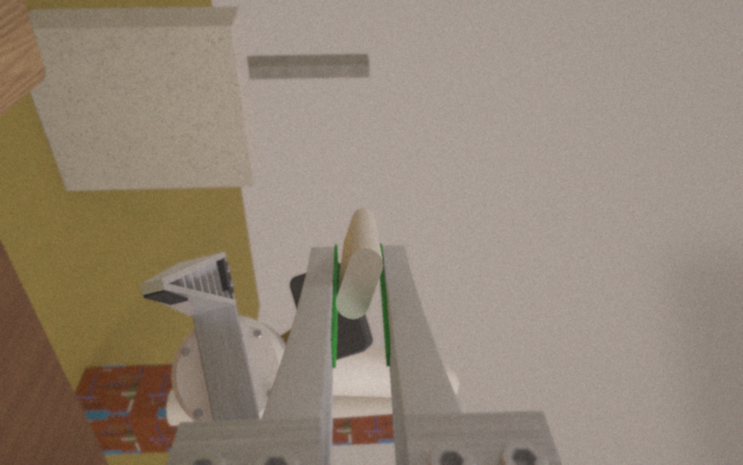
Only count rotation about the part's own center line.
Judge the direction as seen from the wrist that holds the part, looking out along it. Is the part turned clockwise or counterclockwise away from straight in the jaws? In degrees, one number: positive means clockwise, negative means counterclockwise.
+20.1
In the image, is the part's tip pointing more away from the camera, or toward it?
away
